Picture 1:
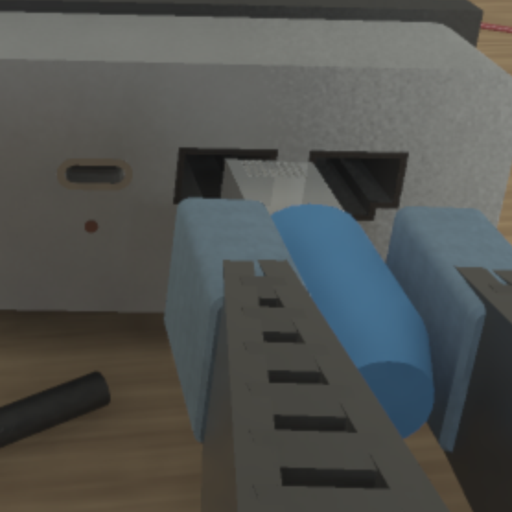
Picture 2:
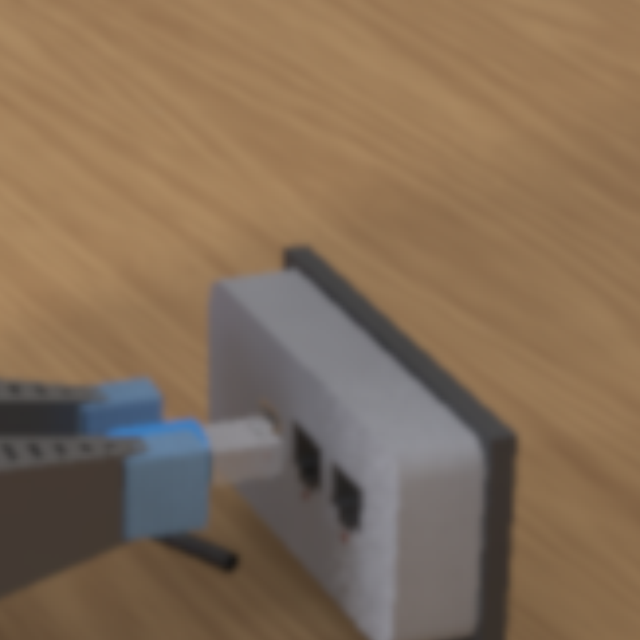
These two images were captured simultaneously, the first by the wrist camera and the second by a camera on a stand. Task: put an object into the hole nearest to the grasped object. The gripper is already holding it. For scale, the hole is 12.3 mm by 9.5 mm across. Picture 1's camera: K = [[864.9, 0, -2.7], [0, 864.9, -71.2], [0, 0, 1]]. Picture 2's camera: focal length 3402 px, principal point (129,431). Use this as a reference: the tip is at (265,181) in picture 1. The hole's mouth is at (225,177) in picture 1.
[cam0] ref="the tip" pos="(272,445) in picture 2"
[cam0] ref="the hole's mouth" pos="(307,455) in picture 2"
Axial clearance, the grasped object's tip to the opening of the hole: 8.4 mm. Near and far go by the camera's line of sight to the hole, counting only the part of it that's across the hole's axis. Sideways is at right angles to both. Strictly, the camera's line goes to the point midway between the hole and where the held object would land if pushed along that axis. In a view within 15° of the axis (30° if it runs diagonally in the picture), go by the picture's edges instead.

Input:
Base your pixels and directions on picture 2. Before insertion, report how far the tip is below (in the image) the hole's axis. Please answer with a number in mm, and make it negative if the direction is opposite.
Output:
-3.0
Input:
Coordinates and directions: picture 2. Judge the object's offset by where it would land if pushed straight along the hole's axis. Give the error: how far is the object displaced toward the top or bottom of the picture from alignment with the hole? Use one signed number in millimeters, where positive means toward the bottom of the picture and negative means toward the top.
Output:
-3.0 mm
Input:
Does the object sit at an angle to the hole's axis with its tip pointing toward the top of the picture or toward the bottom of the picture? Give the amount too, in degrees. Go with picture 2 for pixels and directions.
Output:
0 deg
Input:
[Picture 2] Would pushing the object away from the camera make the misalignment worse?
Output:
No
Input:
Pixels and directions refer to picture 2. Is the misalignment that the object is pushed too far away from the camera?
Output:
No
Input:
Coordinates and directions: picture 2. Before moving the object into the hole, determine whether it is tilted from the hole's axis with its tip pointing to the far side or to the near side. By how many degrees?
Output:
0 deg
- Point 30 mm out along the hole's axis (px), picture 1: (295,327)
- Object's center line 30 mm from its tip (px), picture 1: (354,349)
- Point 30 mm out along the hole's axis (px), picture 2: (161,478)
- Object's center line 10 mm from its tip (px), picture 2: (223,452)
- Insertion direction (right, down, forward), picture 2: [0.94, -0.14, 0.31]
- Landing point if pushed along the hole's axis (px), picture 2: (313,438)
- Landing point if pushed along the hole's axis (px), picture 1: (247,148)
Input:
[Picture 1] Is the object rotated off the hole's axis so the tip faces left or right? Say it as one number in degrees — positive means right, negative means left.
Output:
0
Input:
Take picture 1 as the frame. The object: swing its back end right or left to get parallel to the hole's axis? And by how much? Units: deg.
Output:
0 deg
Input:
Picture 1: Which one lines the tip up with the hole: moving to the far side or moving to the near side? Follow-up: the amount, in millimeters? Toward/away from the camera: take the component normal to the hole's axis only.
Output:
Far side, 2.9 mm
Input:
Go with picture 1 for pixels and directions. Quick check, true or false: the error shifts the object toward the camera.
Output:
True
